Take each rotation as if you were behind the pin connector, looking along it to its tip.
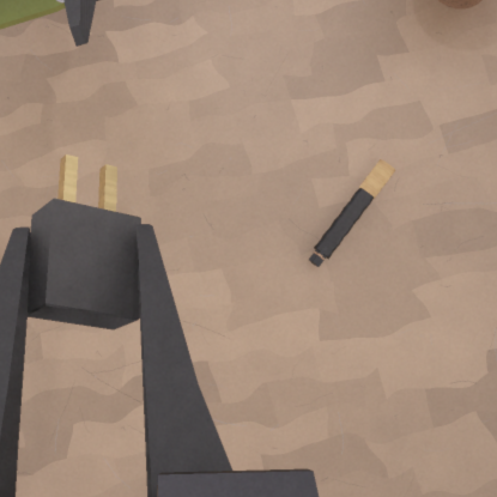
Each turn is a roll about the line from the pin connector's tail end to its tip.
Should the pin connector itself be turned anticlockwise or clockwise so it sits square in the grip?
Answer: anticlockwise

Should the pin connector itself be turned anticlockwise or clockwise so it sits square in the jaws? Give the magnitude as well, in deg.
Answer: anticlockwise, 29 deg
